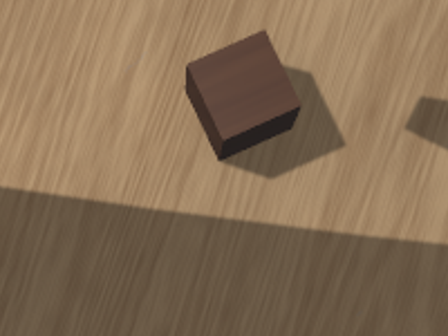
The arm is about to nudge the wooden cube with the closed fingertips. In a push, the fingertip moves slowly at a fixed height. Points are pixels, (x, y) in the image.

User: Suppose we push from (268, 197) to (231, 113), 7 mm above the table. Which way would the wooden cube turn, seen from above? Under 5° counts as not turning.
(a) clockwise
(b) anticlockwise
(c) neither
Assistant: a
